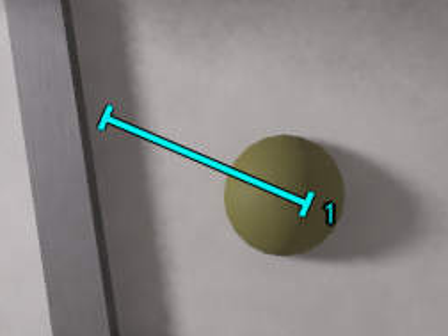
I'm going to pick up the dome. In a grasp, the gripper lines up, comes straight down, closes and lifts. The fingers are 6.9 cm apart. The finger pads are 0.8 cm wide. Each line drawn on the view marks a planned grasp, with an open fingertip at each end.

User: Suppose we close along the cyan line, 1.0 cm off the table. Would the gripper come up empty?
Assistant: Yes.
